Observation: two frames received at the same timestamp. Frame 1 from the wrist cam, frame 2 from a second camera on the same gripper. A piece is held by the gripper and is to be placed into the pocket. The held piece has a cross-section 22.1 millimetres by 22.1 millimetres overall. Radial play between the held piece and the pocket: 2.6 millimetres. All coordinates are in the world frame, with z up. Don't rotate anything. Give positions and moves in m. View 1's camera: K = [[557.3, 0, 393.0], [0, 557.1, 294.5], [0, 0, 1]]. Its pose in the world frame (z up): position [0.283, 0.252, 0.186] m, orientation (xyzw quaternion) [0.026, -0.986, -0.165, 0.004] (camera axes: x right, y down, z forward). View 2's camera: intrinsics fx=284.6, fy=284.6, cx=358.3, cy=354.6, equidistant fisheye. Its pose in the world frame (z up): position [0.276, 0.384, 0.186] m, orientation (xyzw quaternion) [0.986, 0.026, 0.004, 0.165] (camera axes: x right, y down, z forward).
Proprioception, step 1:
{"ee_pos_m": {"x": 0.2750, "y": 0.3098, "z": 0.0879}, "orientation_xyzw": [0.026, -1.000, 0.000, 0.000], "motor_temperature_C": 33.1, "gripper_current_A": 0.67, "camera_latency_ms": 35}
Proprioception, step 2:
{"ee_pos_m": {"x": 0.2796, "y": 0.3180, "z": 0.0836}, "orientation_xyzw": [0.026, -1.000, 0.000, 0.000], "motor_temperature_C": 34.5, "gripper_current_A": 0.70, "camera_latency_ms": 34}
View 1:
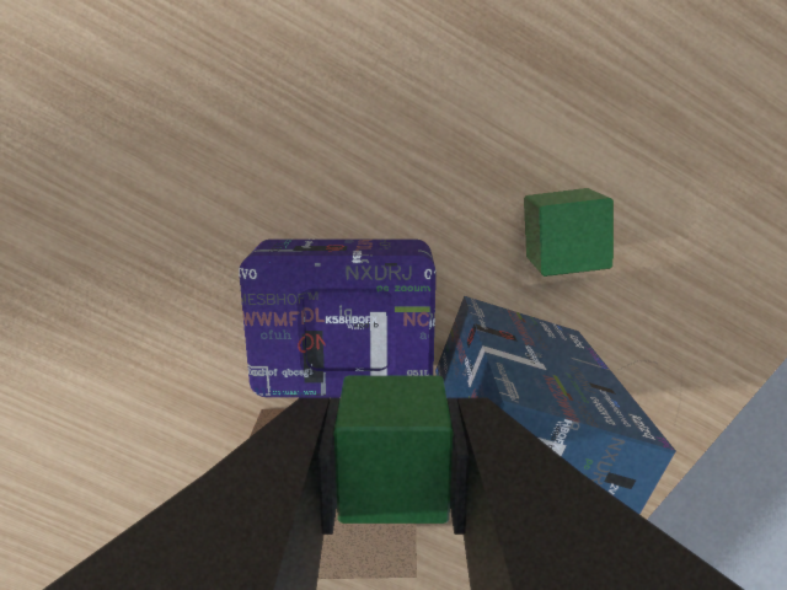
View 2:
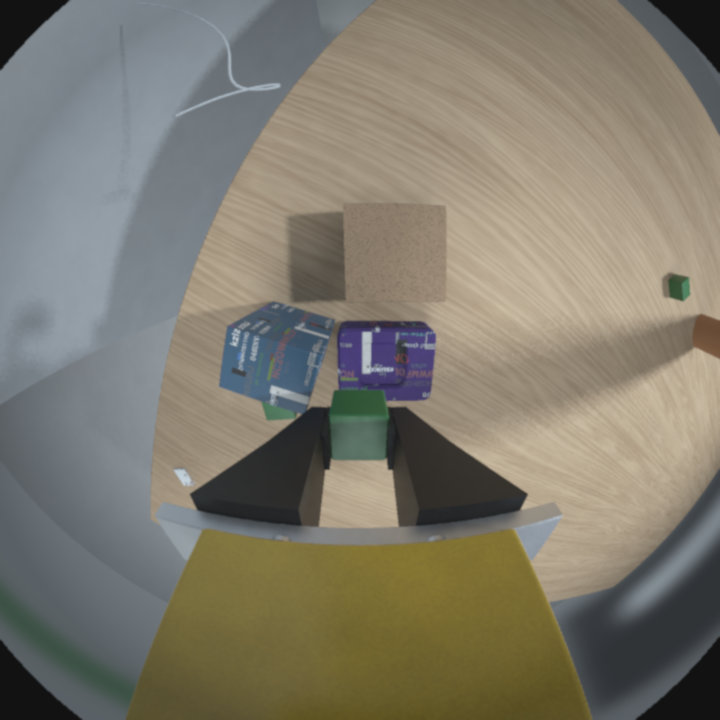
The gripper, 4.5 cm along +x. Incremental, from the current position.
{"x": 0.0450, "y": 0.0000, "z": 0.0000}
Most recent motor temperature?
34.5 C
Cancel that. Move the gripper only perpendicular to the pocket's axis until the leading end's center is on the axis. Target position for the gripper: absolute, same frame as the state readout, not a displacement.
{"x": 0.2942, "y": 0.3202, "z": 0.0836}
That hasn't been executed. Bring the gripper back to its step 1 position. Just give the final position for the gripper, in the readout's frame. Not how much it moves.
{"x": 0.2750, "y": 0.3098, "z": 0.0879}
